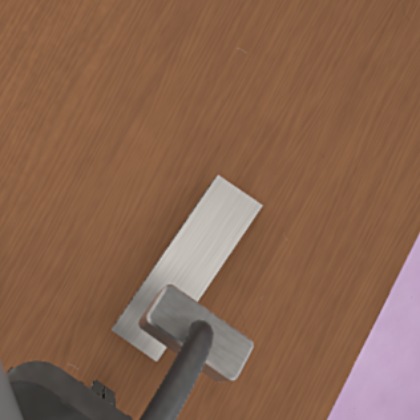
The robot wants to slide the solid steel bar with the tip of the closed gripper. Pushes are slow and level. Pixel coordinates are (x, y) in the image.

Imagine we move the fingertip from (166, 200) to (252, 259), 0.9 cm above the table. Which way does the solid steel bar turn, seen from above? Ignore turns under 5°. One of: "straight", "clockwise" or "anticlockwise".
clockwise
